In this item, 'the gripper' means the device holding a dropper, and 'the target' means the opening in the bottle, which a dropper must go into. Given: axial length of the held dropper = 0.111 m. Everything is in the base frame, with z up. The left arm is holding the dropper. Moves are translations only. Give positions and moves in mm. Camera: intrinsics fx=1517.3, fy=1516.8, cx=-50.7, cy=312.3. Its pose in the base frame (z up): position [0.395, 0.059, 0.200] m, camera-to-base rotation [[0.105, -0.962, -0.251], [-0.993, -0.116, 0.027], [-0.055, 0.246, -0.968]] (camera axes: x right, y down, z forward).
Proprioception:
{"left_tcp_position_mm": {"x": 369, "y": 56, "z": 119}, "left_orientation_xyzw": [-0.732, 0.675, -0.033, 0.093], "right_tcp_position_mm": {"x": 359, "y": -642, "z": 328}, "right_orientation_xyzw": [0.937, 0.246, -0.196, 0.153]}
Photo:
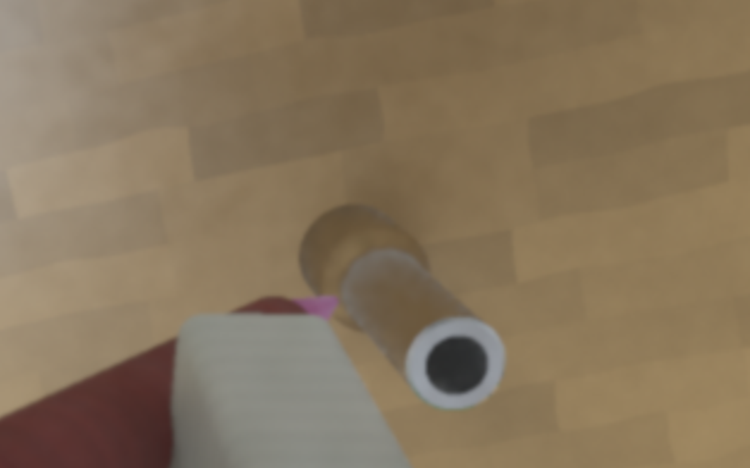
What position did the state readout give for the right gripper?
{"x": 359, "y": -642, "z": 328}
